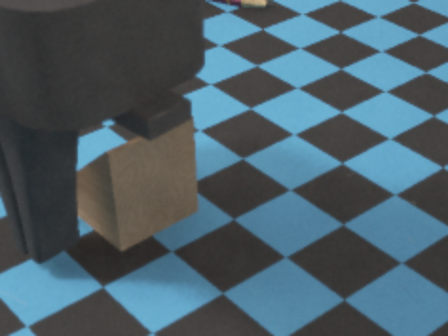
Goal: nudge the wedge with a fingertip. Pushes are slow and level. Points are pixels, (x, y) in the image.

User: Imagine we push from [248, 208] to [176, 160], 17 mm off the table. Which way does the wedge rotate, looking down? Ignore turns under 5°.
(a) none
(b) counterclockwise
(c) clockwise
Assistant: b
